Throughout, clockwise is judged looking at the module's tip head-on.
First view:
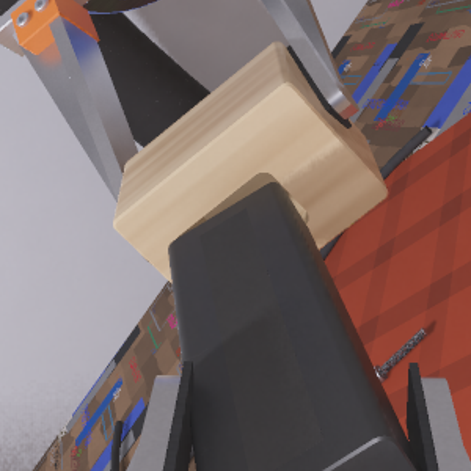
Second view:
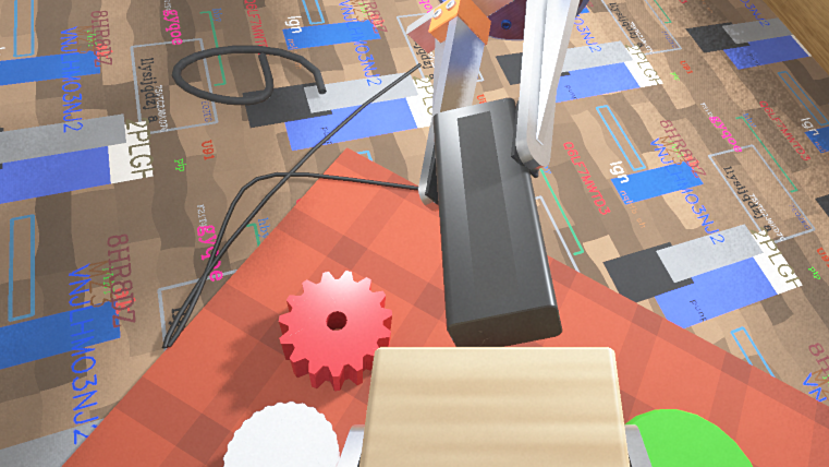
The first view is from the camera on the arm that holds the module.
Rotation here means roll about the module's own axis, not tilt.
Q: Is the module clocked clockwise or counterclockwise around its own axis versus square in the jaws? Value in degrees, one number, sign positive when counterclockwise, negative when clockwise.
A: -29
